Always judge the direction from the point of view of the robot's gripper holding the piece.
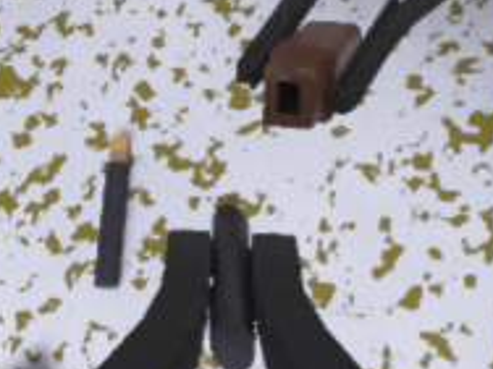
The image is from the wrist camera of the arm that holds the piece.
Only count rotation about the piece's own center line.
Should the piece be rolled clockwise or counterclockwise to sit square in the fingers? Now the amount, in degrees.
clockwise, 18°
